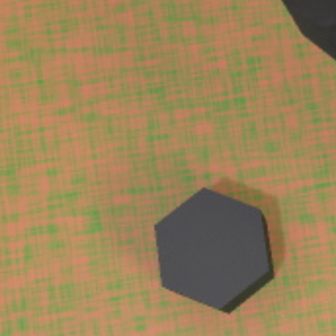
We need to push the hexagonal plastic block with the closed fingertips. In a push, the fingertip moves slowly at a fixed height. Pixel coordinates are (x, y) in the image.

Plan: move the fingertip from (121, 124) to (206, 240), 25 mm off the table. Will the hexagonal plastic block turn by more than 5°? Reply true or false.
false
